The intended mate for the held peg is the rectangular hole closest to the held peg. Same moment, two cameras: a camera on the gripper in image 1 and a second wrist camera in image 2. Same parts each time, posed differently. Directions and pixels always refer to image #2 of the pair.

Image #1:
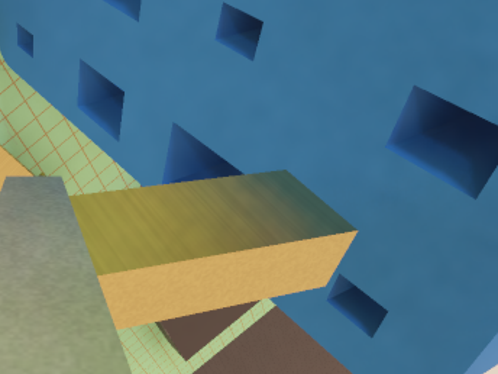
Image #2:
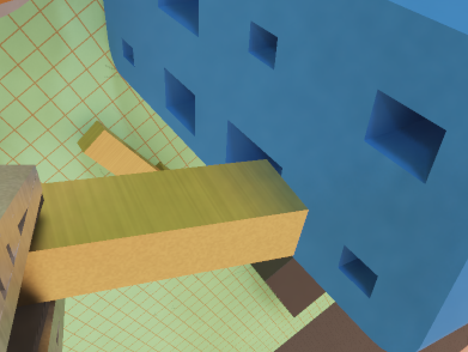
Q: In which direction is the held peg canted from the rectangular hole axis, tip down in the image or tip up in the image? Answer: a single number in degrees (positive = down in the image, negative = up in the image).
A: 11
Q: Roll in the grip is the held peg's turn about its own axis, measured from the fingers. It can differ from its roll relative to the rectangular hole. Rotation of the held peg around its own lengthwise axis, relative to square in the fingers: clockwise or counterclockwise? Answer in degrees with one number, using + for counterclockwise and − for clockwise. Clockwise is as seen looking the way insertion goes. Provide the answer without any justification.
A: 1
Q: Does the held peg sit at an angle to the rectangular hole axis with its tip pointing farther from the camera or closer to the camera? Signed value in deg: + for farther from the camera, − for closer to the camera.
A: 0
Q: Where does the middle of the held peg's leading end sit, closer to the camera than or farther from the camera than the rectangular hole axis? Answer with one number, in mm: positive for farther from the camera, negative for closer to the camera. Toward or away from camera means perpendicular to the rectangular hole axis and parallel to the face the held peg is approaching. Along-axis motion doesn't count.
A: 5.1
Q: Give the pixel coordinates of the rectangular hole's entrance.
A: [401, 136]

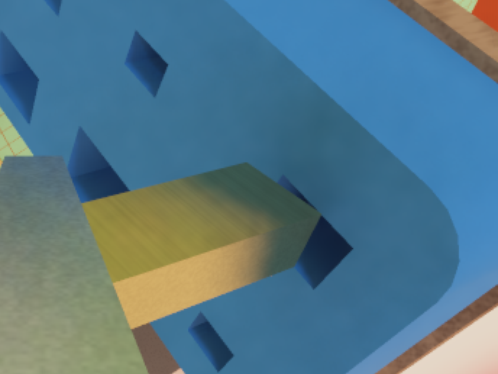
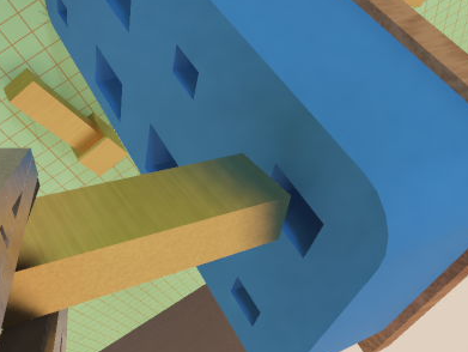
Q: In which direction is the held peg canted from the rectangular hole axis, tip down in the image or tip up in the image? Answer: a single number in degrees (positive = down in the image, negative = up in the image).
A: 2
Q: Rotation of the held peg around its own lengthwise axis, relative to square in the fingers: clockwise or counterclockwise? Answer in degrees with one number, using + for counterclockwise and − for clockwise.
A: 0
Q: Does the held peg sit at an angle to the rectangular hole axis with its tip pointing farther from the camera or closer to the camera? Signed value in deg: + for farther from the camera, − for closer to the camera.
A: 4
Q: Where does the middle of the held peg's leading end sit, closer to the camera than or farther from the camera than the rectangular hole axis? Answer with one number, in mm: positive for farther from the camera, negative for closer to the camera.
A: -2.0
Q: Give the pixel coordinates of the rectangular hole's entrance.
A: [289, 211]

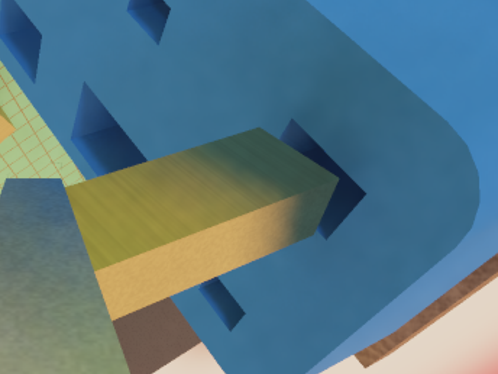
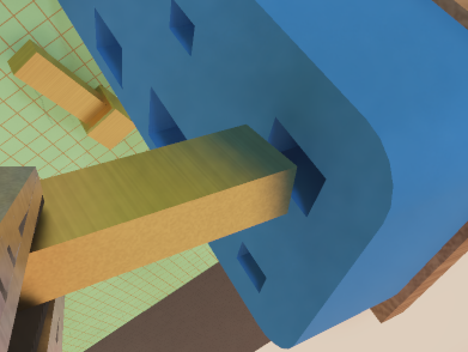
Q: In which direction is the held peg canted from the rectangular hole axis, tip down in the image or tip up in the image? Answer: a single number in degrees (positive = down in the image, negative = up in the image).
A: 1
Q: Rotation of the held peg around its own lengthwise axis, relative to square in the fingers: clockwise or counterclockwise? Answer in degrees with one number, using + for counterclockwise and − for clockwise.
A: 0
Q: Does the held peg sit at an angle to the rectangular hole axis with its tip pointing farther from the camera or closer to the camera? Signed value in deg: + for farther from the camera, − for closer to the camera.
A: 2
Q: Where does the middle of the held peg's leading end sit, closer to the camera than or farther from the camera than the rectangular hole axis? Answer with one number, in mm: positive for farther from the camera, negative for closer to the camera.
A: -1.8
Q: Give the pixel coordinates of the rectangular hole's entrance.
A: [291, 167]
